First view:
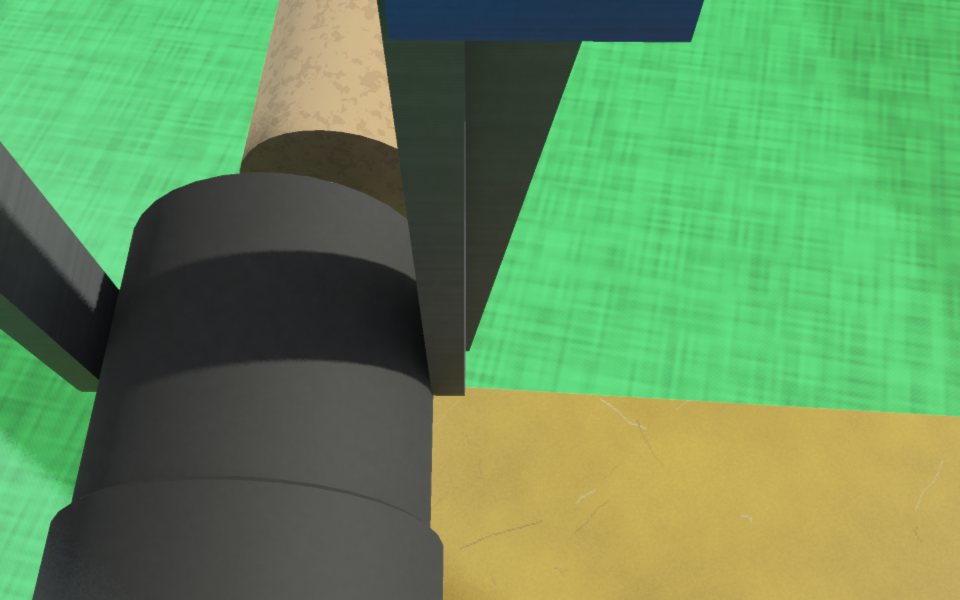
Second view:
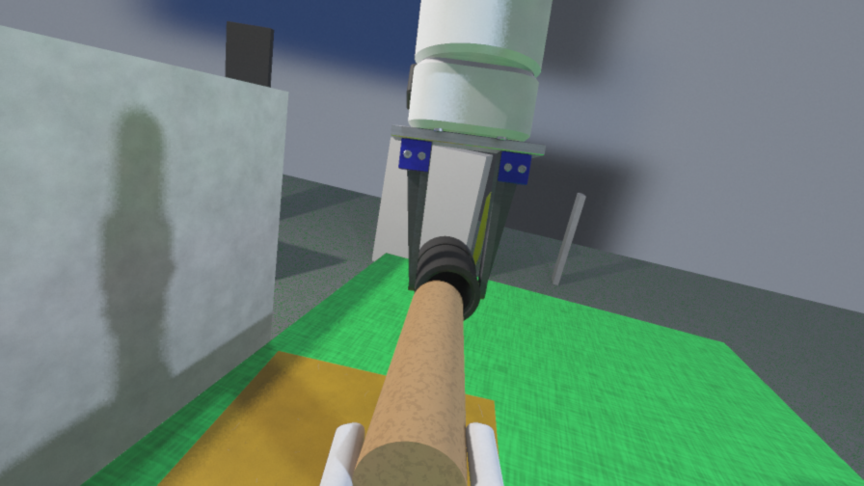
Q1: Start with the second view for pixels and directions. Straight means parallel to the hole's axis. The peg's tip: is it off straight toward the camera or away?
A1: Away, by 4.7°.

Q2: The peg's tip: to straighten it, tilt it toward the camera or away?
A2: Toward, by 4.7°.

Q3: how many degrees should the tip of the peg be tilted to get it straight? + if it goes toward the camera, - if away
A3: +4.7°

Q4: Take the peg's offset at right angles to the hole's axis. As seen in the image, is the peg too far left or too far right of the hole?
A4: Too far left

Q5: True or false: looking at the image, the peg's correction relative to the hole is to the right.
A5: True

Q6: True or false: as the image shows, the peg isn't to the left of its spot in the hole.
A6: False

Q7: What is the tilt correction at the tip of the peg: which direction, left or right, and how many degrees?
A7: Left, 3.7°
